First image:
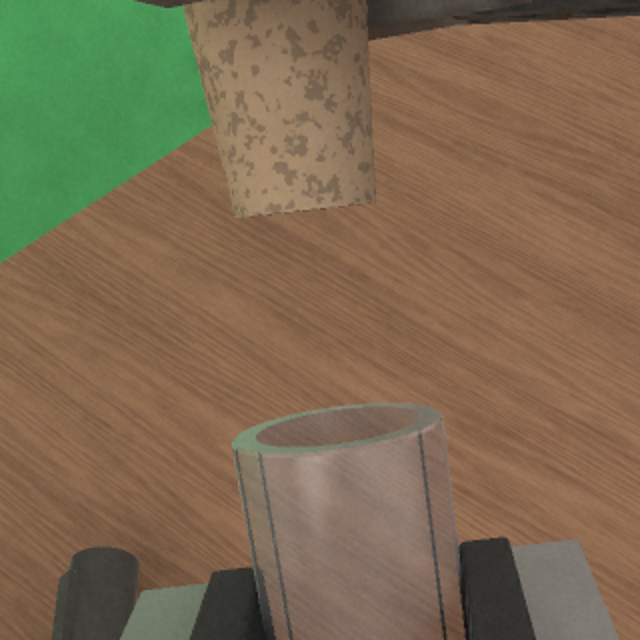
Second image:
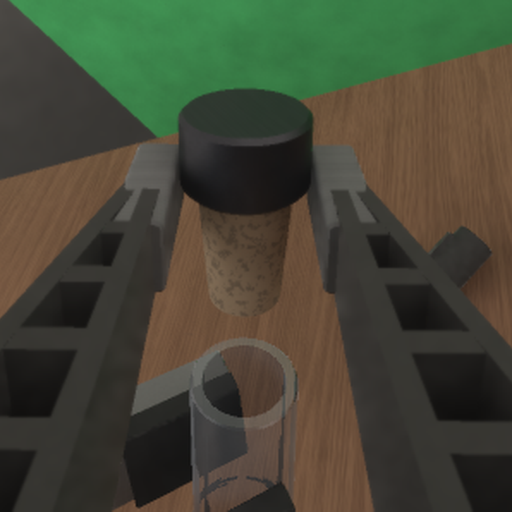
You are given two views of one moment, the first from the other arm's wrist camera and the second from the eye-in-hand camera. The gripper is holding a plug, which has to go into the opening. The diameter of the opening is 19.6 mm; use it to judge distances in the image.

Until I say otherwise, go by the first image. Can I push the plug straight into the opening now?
Yes. It's lined up and straight, so slide it straight in.
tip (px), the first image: (306,210)
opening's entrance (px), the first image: (338,425)
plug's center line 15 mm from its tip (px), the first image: (285,67)
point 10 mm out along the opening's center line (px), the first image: (325,342)
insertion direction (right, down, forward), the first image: [0.11, 0.96, 0.27]
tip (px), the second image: (244,290)
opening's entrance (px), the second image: (244,378)
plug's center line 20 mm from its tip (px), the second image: (245,211)
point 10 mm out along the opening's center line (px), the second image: (244,344)
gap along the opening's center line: 25 mm
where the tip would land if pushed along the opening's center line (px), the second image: (244,378)
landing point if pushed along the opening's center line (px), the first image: (338,425)

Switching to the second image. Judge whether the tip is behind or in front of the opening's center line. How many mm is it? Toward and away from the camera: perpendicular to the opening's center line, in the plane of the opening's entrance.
0 mm
